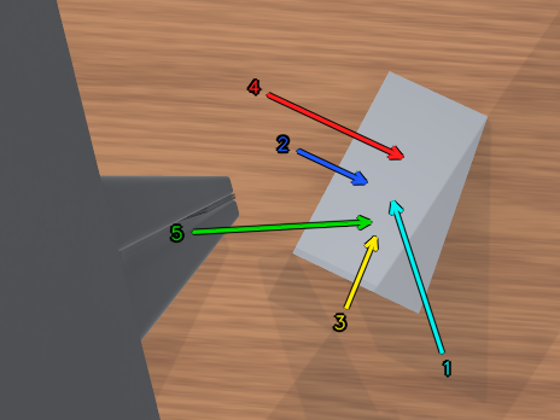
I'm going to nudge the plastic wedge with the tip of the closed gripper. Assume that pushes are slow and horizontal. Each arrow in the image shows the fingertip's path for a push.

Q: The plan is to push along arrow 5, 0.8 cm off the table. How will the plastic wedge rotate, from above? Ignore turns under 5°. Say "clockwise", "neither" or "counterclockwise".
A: counterclockwise
